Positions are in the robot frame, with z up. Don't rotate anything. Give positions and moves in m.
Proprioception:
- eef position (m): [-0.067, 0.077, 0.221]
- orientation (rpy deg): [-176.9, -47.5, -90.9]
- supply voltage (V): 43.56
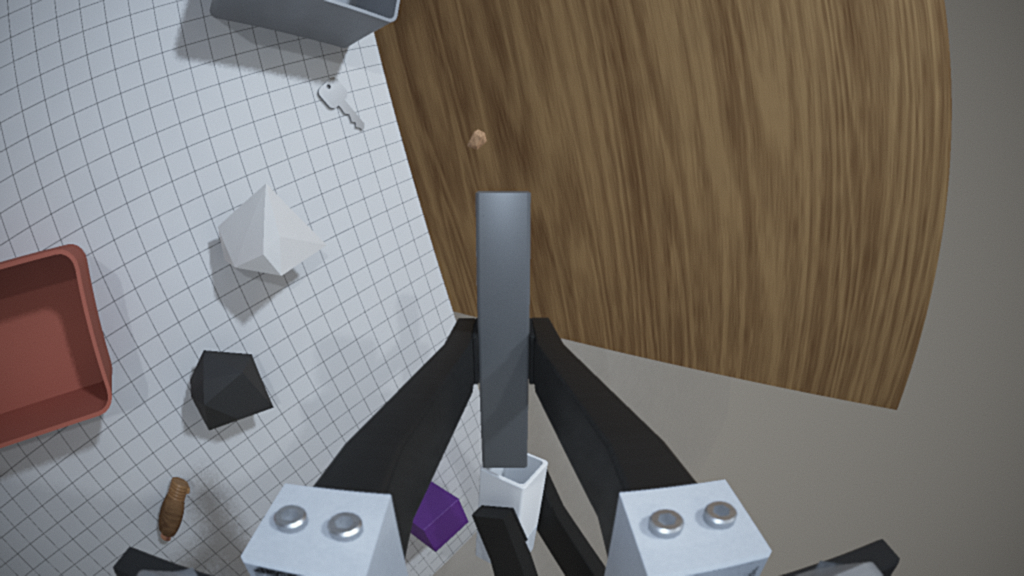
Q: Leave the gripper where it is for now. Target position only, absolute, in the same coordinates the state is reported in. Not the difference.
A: [-0.067, 0.077, 0.221]
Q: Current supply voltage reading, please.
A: 43.56 V
